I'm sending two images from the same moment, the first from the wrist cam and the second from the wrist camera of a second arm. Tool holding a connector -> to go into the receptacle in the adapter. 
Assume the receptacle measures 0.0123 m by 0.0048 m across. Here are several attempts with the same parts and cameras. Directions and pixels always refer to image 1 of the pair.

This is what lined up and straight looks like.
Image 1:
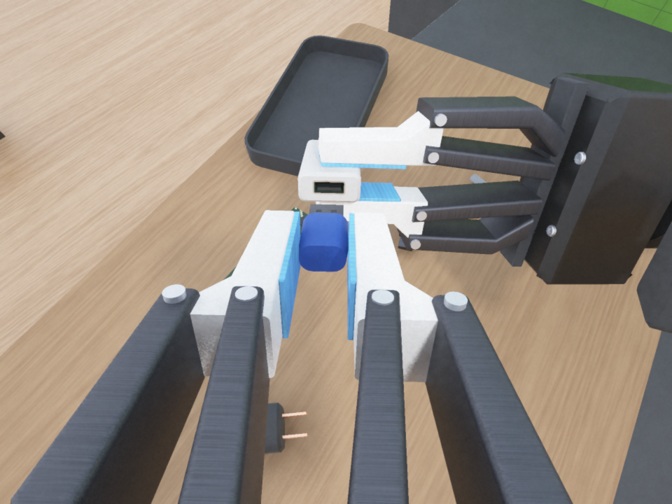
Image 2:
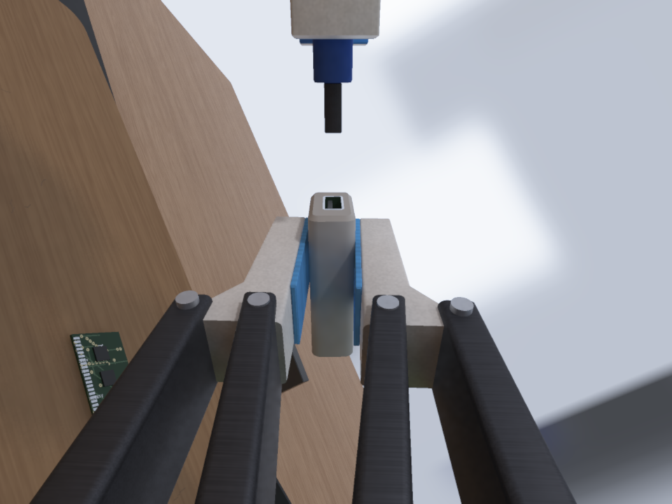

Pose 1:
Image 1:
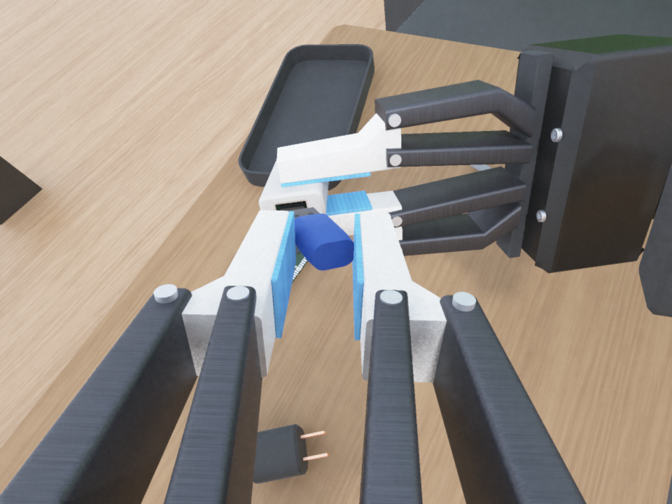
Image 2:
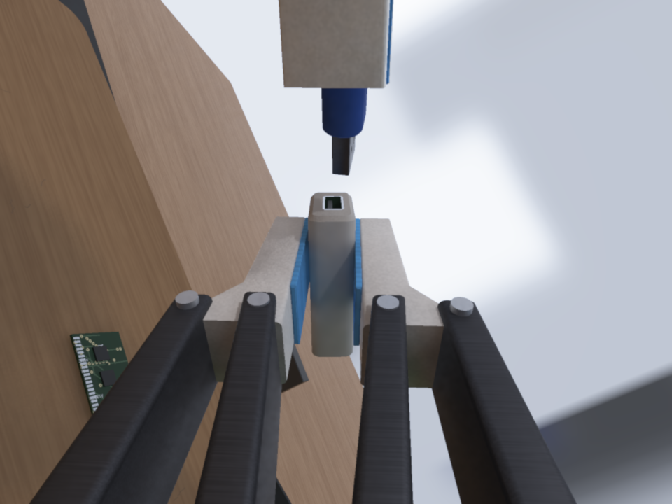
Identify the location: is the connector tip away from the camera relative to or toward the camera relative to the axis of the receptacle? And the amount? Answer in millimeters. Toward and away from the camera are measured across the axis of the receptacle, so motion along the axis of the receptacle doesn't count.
Toward, 4 mm
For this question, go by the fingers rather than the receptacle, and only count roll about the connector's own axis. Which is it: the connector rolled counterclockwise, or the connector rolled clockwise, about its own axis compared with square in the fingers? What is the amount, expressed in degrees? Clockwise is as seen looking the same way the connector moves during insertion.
0 degrees
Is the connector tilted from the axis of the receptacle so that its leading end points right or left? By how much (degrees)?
Left, 23 degrees
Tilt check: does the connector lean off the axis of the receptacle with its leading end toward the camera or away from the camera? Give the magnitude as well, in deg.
Away, 10 degrees
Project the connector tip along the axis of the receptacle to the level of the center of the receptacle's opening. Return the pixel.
x=301, y=199
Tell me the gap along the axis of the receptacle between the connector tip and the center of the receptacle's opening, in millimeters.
13 mm

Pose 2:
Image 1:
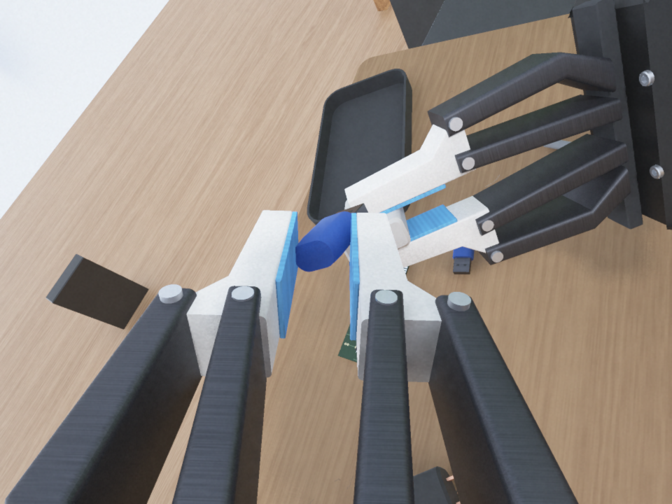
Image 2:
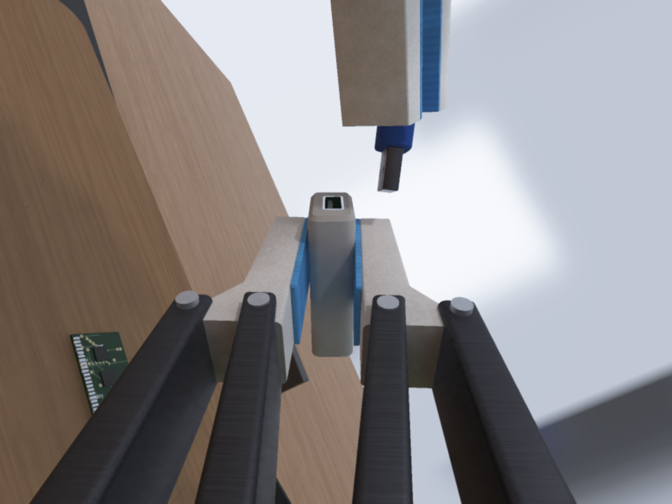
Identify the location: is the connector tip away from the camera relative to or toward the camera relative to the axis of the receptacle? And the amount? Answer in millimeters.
Toward, 14 mm
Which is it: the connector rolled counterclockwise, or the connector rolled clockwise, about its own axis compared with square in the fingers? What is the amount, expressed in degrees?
Counterclockwise, 29 degrees
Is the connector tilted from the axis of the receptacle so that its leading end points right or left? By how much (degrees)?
Right, 20 degrees
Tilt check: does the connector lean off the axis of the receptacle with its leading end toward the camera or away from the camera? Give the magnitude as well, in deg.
Toward, 2 degrees
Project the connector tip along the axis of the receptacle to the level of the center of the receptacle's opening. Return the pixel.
x=352, y=210
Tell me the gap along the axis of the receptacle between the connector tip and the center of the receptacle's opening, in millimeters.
3 mm

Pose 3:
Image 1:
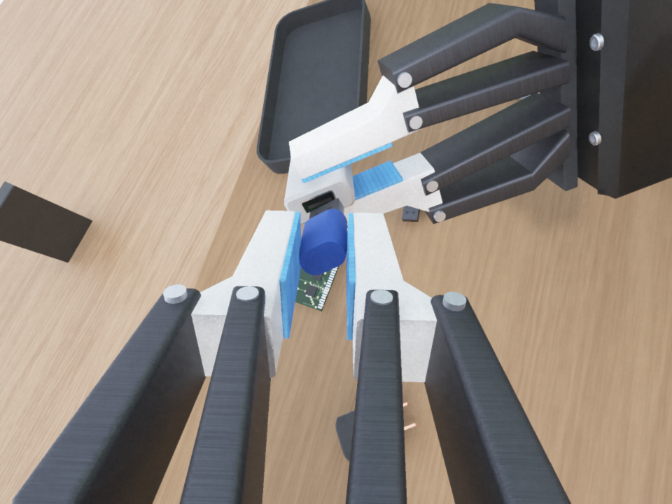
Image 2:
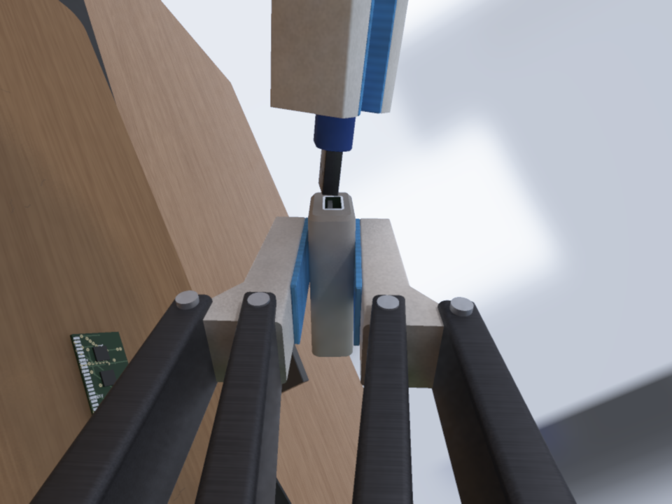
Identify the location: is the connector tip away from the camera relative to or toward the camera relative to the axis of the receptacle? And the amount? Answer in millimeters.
0 mm
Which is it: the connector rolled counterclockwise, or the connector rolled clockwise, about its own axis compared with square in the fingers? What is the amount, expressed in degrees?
Counterclockwise, 31 degrees
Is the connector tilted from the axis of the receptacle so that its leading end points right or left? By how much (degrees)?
Right, 3 degrees
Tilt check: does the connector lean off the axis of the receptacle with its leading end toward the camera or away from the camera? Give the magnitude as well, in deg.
Away, 5 degrees
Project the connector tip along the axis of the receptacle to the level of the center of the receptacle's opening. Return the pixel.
x=326, y=203
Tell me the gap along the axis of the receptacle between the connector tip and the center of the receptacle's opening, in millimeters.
5 mm

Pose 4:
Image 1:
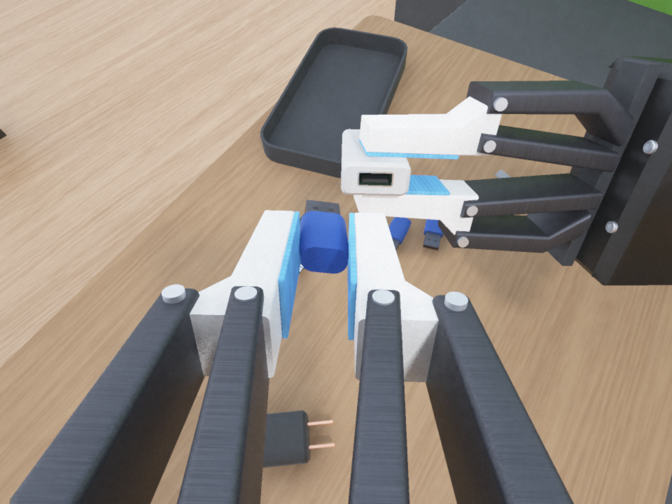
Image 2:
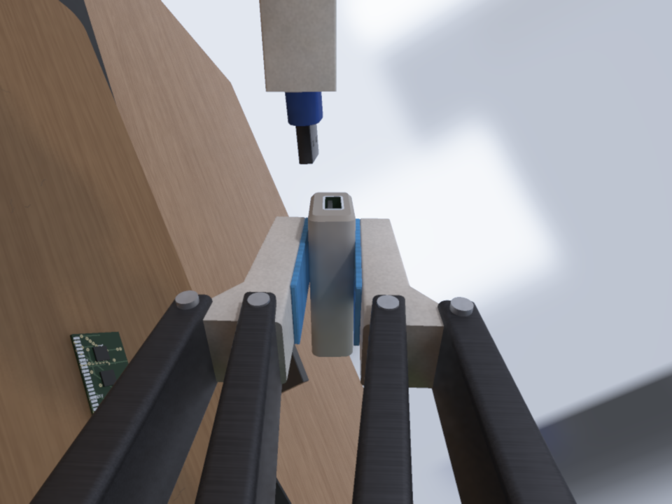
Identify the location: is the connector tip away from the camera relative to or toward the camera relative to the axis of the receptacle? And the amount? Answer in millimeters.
Away, 7 mm
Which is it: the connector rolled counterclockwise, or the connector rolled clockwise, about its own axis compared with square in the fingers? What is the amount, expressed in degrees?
Clockwise, 8 degrees
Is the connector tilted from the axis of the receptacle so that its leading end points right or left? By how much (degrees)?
Left, 4 degrees
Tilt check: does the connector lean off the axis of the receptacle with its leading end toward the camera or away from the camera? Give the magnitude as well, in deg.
Toward, 3 degrees
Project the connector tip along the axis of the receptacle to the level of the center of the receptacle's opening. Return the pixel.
x=323, y=196
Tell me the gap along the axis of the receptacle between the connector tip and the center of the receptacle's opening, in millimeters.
9 mm

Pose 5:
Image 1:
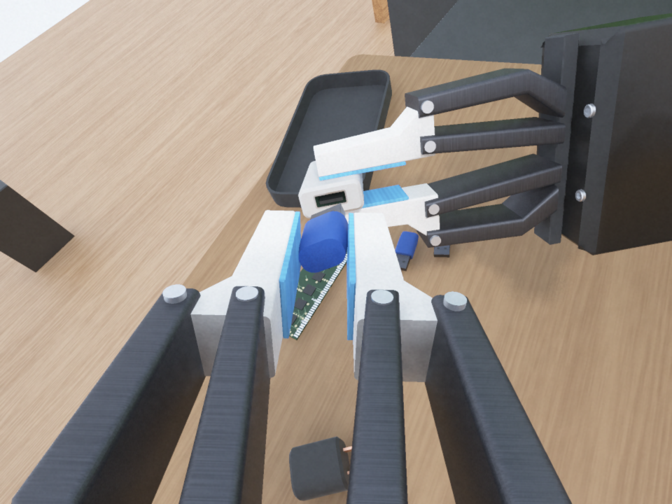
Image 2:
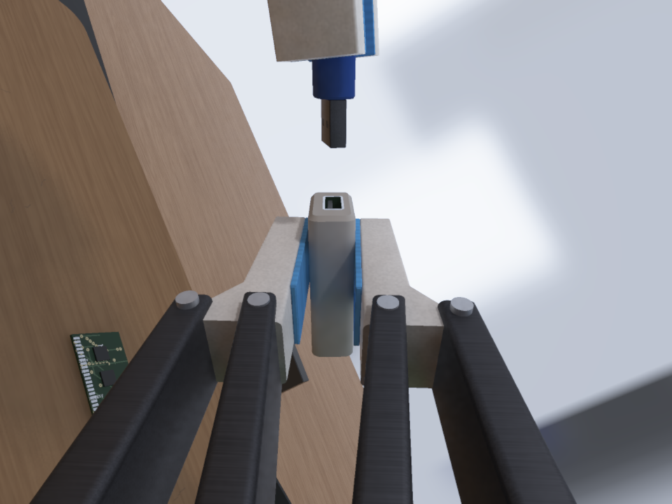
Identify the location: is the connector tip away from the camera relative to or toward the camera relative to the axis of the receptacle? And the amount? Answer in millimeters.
0 mm
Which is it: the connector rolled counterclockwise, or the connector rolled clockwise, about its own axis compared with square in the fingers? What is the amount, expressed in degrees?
Counterclockwise, 25 degrees
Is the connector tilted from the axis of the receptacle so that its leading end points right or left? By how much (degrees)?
0 degrees
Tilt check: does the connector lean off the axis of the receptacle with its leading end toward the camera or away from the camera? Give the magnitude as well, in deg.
0 degrees
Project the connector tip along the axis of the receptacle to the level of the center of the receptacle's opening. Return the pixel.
x=330, y=199
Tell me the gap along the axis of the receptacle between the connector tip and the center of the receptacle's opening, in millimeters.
17 mm
